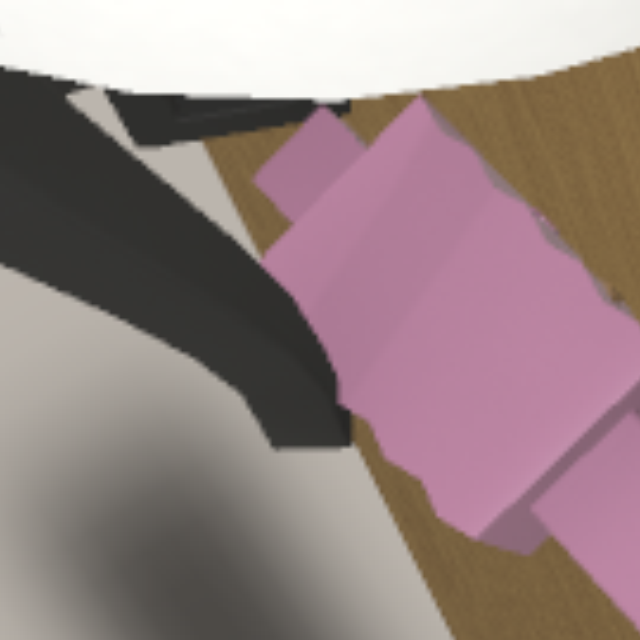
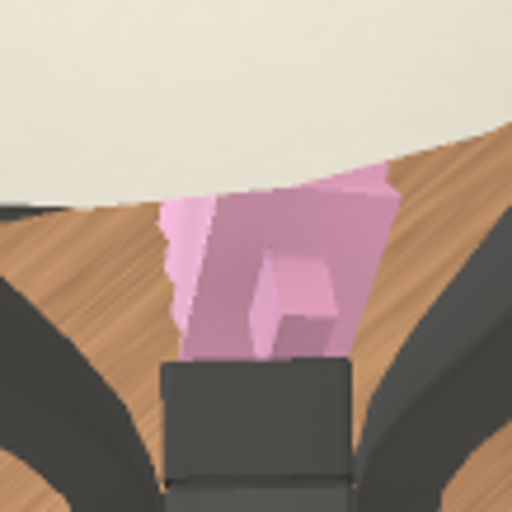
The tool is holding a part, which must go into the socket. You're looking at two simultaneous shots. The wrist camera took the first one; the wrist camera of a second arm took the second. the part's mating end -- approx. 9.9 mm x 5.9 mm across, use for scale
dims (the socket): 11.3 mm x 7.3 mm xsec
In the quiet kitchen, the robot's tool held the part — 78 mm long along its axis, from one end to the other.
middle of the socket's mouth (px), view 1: (230, 96)
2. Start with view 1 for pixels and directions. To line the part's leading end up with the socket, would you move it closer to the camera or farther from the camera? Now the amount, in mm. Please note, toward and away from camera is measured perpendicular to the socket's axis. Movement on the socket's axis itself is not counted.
closer, 3.4 mm
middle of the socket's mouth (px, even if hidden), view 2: (259, 387)
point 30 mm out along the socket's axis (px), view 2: (254, 87)
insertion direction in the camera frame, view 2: [0.02, 1.00, -0.05]
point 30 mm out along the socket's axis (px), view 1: (279, 396)
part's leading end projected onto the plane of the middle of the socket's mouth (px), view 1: (290, 103)
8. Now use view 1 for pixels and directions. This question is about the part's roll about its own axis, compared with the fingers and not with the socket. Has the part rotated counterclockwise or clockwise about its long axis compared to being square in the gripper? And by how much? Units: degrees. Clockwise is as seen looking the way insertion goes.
counterclockwise, 18°
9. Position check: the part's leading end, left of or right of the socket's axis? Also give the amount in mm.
right, 5.6 mm
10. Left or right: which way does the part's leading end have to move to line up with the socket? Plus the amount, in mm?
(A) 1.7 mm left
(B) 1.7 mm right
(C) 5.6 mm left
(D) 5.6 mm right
C
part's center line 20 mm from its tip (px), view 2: (272, 218)
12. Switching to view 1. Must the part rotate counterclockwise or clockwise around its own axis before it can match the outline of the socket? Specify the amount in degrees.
clockwise, 17°
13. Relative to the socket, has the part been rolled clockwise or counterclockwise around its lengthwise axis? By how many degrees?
counterclockwise, 17°
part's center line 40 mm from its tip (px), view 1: (566, 438)
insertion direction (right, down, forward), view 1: [-0.17, -0.98, 0.13]
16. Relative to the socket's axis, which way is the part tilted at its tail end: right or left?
right
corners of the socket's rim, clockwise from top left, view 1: (164, 90), (283, 70), (294, 102), (179, 121)
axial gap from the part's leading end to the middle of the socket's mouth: 4.9 mm
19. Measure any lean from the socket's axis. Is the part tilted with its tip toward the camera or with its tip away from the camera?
It's tilted 11° with its tip away from the camera.
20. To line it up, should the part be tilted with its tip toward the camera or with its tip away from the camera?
Tilt it 11° with its tip toward the camera.
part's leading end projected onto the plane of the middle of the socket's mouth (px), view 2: (299, 398)
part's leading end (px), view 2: (298, 351)
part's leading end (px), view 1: (298, 150)
